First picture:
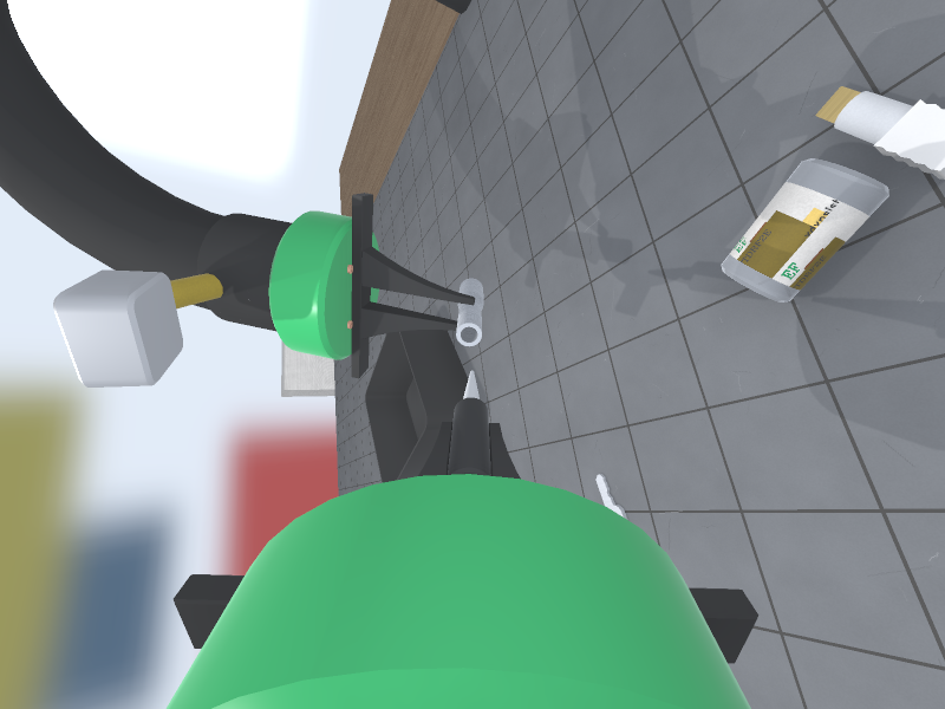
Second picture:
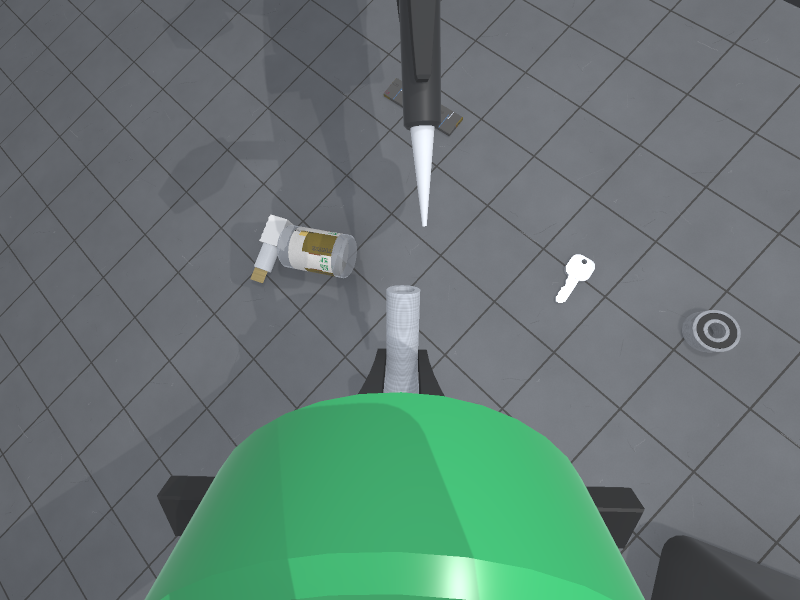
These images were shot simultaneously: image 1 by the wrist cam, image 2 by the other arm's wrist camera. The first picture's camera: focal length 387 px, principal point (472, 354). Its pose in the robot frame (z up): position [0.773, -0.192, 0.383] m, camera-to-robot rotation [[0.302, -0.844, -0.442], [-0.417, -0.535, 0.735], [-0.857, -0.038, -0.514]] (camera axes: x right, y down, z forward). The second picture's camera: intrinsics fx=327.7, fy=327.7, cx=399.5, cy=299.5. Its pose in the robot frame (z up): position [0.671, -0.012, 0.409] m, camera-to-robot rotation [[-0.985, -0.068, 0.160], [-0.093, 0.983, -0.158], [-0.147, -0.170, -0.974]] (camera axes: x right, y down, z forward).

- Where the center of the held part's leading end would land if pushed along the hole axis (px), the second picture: (422, 287)
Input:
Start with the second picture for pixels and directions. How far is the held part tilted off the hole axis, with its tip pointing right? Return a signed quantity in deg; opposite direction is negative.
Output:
+4
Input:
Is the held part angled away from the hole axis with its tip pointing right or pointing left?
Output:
Right
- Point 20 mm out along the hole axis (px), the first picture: (468, 352)
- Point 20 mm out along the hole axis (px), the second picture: (404, 239)
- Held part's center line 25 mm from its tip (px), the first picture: (471, 398)
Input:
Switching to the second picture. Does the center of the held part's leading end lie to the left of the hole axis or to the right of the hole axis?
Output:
Right
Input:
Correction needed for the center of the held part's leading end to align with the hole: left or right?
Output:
Left
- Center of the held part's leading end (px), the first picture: (472, 372)
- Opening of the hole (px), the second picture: (403, 289)
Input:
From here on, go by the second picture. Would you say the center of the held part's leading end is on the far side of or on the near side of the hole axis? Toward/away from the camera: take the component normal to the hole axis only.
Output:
Far side
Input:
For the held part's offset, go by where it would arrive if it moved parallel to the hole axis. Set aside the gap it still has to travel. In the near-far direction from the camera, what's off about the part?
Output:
It's too far from the camera.
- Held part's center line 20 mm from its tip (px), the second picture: (423, 171)
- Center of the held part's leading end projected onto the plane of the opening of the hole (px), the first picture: (472, 348)
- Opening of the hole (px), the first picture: (469, 334)
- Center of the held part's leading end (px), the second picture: (424, 226)
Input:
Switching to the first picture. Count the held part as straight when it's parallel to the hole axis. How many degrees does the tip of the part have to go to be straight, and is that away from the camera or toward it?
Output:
4°, toward the camera
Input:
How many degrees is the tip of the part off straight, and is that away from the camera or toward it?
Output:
4°, away from the camera
